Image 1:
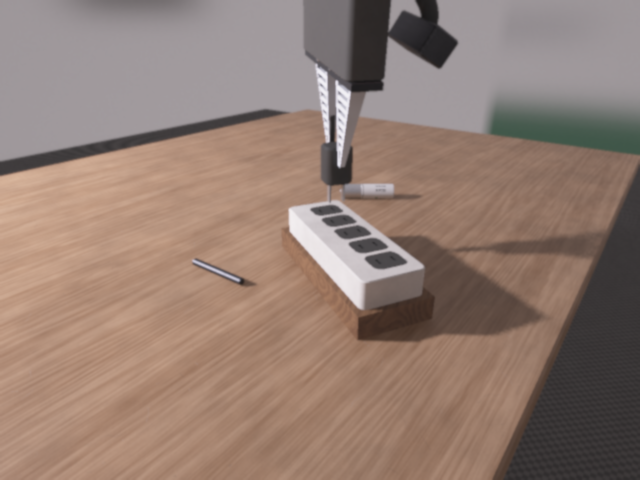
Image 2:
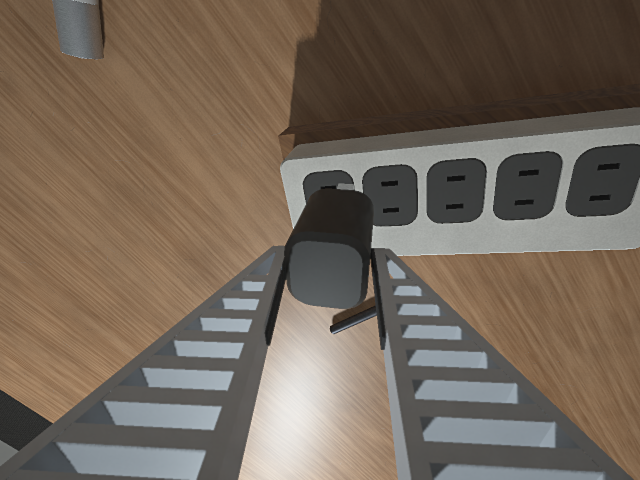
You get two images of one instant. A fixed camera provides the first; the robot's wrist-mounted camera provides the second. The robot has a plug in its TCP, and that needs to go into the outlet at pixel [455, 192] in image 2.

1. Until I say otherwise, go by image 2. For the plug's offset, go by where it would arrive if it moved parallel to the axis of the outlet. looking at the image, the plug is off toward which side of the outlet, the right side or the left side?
the left side

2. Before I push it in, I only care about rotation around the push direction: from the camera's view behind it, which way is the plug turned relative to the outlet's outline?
Clockwise
